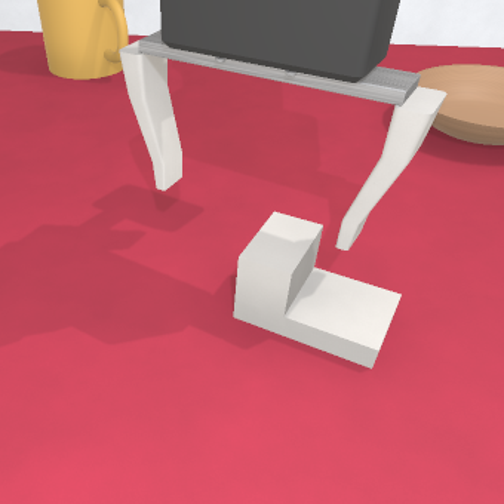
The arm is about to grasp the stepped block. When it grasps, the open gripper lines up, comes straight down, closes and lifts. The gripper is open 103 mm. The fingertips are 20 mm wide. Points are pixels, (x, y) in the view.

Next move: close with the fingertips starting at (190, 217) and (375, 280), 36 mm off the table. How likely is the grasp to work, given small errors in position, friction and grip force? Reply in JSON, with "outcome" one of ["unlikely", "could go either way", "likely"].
{"outcome": "likely"}
